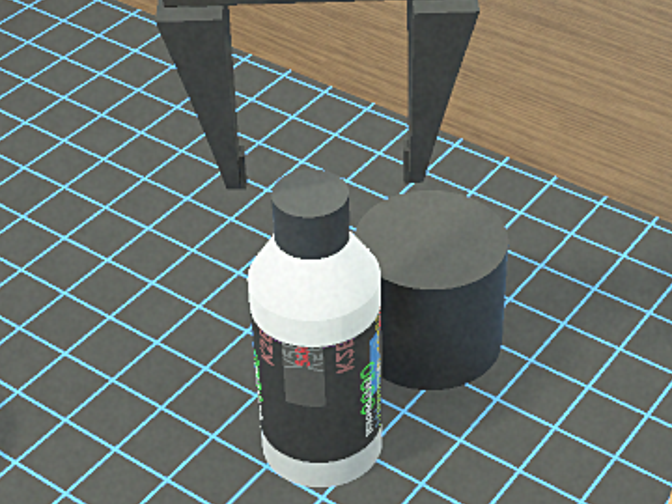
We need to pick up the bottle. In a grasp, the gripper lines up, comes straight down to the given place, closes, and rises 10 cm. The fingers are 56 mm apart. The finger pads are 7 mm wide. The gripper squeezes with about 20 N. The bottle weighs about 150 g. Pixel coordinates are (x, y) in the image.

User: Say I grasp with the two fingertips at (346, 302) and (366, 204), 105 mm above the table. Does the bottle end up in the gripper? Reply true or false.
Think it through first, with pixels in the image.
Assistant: Way in: clear.
The fingers overlap it by 27 mm from their tips.
They meet a corner or a slope.
That's too steep for friction to hold.
Answer: false
